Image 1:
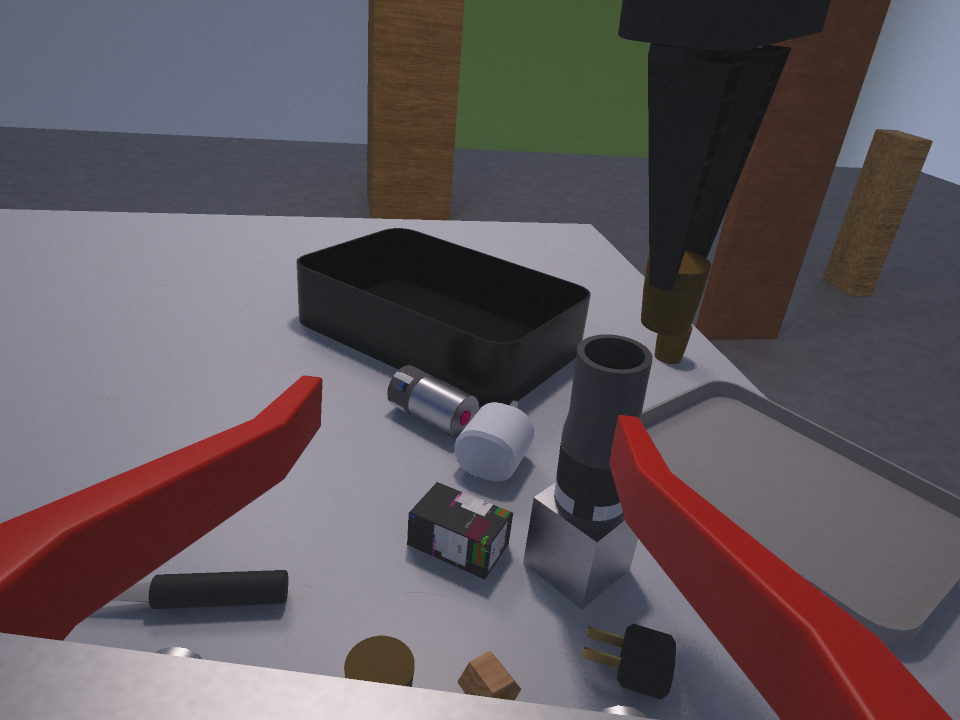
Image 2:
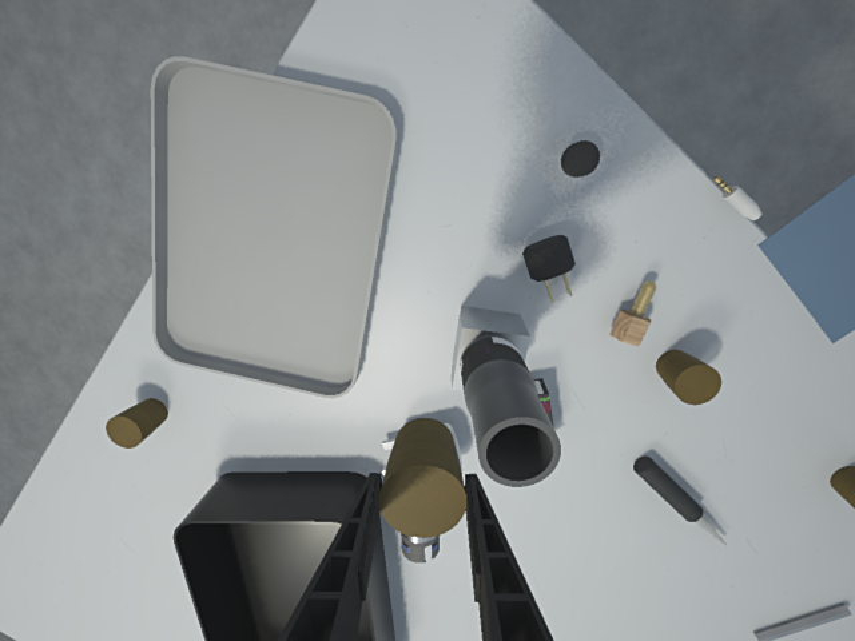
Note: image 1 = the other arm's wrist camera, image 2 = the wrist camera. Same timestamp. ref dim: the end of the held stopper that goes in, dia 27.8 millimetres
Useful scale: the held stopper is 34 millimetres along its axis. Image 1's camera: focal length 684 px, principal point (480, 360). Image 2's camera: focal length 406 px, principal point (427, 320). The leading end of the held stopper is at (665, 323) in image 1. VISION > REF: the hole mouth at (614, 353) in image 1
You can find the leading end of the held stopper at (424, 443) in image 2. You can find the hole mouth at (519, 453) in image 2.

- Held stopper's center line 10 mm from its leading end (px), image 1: (669, 305)
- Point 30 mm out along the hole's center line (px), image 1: (624, 295)
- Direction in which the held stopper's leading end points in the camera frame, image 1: [-0.05, 0.84, 0.54]
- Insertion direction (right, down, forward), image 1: [-0.04, 0.85, 0.53]
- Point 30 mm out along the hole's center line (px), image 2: (536, 506)
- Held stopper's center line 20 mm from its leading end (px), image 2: (423, 475)
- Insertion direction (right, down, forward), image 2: [0.01, -0.31, 0.95]
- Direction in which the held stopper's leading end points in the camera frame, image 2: [0.01, -0.29, 0.96]
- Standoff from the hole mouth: 1.9 mm
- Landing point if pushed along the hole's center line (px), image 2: (424, 440)
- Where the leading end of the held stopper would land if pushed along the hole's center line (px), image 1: (664, 326)
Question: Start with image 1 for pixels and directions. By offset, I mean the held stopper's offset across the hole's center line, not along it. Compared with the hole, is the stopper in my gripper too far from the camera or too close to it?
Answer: It's too far from the camera.
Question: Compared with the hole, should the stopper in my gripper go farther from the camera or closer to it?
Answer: It should go closer to the camera.
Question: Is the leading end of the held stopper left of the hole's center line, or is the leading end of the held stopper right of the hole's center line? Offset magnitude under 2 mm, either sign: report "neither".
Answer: Right
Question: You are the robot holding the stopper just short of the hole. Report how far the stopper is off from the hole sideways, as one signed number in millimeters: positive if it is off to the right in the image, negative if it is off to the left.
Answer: +20.9 mm
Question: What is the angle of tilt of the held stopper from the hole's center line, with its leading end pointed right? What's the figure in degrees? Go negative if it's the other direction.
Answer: -1
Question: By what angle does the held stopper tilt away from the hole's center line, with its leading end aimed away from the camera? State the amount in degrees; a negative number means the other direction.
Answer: 0
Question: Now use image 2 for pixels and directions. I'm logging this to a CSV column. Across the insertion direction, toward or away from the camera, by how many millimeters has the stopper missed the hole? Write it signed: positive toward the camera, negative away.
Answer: 12.1
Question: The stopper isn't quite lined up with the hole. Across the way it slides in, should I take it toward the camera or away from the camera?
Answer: away
